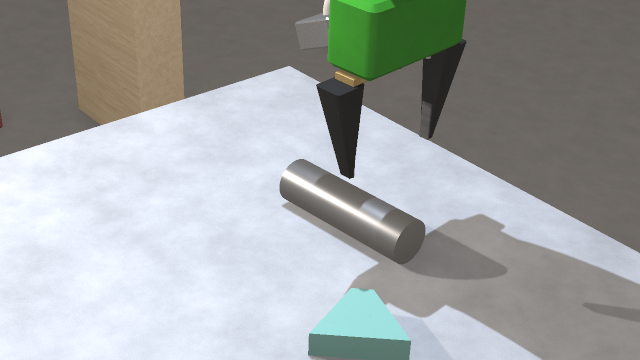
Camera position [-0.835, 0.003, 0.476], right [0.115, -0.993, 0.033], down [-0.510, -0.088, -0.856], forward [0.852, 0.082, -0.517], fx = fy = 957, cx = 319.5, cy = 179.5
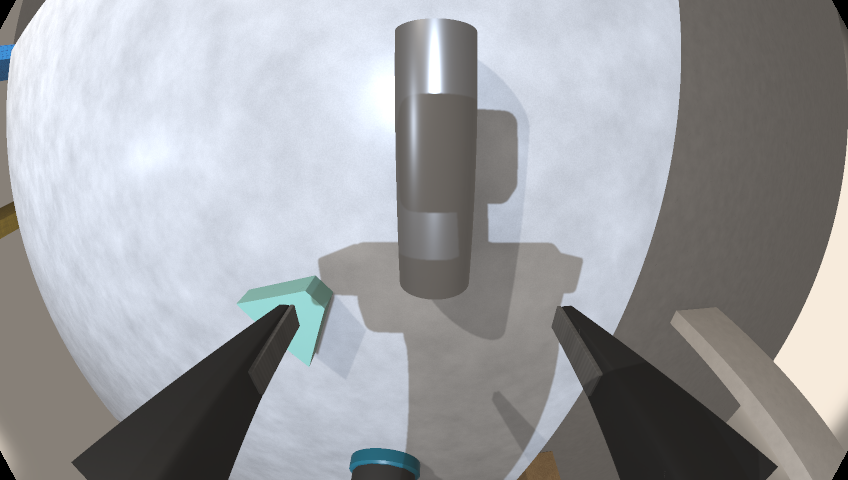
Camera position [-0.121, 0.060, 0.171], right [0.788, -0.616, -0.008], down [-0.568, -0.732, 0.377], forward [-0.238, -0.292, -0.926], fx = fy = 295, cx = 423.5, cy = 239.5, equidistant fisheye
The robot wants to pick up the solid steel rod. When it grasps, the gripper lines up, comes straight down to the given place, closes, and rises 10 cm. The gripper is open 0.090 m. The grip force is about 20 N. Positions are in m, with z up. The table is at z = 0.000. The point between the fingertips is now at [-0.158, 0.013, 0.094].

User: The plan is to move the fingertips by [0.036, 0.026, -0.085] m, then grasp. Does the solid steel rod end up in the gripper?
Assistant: Yes

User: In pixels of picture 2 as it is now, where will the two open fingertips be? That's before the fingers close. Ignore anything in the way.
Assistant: [367, 159] and [526, 162]
